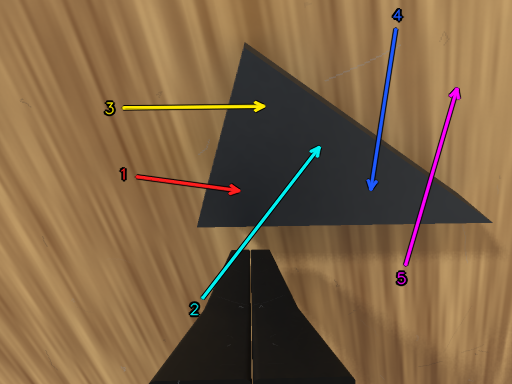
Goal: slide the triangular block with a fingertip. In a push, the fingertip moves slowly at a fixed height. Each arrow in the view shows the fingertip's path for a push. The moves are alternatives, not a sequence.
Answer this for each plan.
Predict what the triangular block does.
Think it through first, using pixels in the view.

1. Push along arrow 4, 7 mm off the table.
Center of mass: (311, 161)
Path: (395, 29) to (370, 188)
Looking along the push, its line passes 21 mm left of the center of mass.
Pushing on the left turns it clockwise.
Answer: It slides, and turns clockwise by about 35° (seen from above).

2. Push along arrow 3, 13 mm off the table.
Center of mass: (311, 161)
Path: (123, 107) to (263, 106)
Looking along the push, its line passes 18 mm left of the center of mass.
Pushing on the left turns it clockwise.
Answer: It slides, and turns clockwise by about 15° (seen from above).
